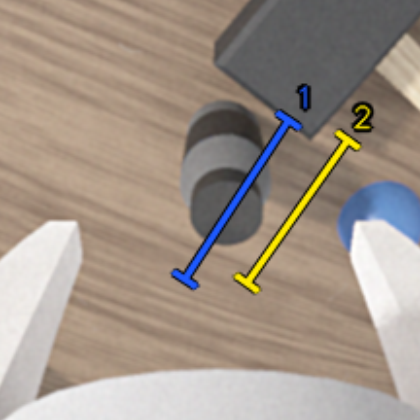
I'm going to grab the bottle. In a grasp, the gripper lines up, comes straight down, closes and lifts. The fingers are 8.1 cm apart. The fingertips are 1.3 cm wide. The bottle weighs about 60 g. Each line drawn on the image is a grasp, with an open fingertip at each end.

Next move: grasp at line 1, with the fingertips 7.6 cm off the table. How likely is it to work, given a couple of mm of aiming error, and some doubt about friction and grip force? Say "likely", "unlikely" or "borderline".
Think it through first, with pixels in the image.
Open fingertips: (184, 279) and (288, 120)
Way in: clear.
The fingers overlap it by 0.7 cm from their tips.
Width at the pads: 2.7 cm
Once gripped, the pads press on it head-on.
Weight: about 60 g
Center of mass: (224, 164), 0.3 cm horizontally from the middle of where it's gripped
The pads can hold that.
Answer: likely
